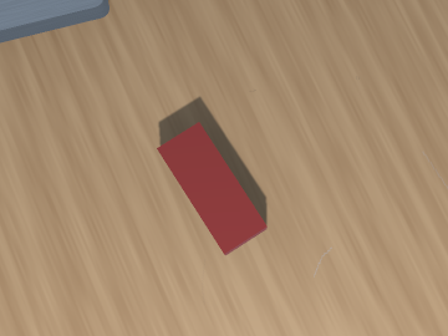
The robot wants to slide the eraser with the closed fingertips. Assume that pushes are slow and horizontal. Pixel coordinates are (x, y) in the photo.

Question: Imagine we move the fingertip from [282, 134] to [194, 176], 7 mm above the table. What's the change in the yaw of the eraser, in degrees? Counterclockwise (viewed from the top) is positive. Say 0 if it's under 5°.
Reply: 31
